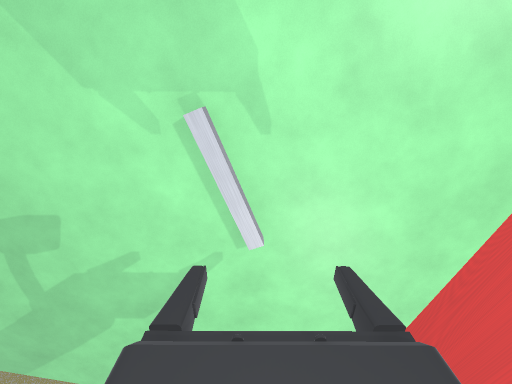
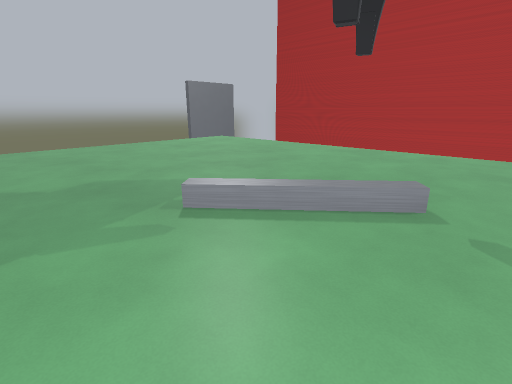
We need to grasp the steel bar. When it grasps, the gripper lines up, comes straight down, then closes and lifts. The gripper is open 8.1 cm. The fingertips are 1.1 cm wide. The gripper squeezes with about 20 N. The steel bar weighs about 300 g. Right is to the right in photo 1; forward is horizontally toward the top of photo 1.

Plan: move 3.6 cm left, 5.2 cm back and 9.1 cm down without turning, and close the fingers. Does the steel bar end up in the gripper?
No

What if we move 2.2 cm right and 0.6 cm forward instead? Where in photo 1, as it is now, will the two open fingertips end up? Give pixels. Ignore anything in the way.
[241, 264] and [371, 264]

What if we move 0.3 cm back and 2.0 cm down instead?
[212, 254] and [324, 254]
